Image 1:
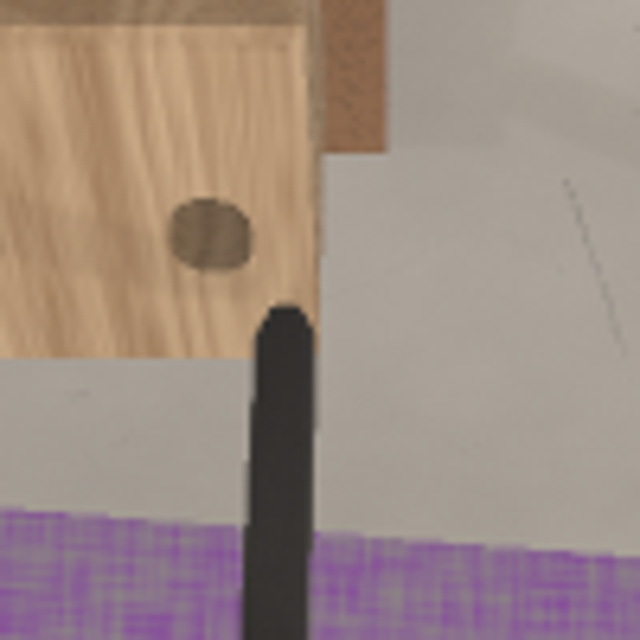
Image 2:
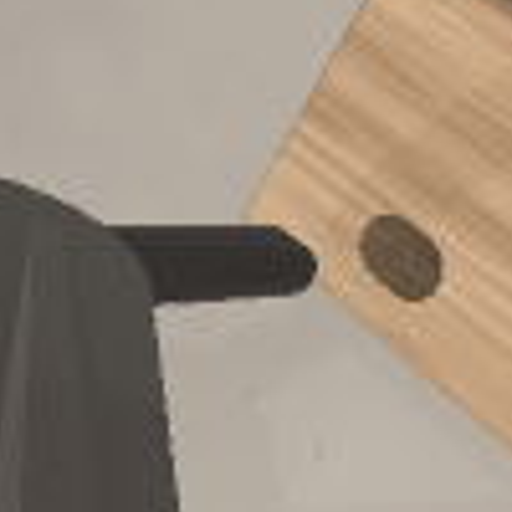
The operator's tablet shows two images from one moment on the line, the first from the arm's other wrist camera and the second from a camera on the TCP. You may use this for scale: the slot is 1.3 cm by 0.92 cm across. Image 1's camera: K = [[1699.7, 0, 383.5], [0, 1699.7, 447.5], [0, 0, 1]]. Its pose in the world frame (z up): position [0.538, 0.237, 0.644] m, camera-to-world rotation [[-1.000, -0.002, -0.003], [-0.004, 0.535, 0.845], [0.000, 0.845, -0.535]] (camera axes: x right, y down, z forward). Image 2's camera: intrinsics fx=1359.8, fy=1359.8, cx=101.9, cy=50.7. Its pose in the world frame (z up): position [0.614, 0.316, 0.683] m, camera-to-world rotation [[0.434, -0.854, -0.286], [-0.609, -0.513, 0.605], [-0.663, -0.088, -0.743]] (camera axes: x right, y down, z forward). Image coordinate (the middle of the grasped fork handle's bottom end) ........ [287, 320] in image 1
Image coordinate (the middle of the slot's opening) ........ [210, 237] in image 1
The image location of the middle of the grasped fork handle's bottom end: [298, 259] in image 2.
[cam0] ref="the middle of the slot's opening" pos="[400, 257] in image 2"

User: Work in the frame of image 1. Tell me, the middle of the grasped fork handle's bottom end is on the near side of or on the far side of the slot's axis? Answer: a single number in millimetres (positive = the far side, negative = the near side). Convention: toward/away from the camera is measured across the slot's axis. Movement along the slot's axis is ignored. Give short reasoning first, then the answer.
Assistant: Image 1: leading end at [287, 320], slot at [210, 237]
Image 2: leading end at [298, 259], slot at [400, 257]
Let g be the gap along the axis, d the offset away from image 1's camera, and s the offset to the right in image 1
s ≈ 9.2 mm
In image 1 it looks 8.9 mm out along the axis: 0.77 g + 0.63 d - 0.02 s = 8.9
In image 2 it looks -0.5 mm across the axis (down is positive): -0.7 d + 0.71 s = -0.5
Solving: g = 3.6 mm, d = 10.0 mm
Answer: 10.0

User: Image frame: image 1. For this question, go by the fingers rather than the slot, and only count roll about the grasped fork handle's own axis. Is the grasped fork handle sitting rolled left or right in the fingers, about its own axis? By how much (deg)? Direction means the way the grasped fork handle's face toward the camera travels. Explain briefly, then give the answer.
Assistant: Across its leading end, its midline runs from [268, 320] to [305, 320]
Square in the fingers, that would run from [268, 320] to [305, 320]
So it's rolled about 0°
Answer: 0°

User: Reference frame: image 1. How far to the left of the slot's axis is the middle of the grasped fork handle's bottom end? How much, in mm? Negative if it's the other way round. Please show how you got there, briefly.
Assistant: Leading end at [287, 320], slot at [210, 237]
Gap along the axis ≈ 3.6 mm
Pushed straight in, it lands at [287, 295]
Its miss has a component of 80.0 px right
Scale that way ≈ 8.72 px/mm
Offset = 80.0 / 8.72 = 9.2 mm
Answer: -9.2
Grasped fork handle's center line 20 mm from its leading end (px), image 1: [281, 466]
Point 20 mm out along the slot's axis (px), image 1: [200, 383]
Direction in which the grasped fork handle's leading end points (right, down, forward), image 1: [0.00, -0.84, 0.53]
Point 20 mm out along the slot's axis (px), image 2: [317, 261]
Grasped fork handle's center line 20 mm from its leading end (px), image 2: [209, 263]
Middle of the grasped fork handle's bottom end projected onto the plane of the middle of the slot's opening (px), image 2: [313, 258]

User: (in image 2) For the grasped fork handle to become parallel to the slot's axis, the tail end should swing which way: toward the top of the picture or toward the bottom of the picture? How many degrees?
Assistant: 0°
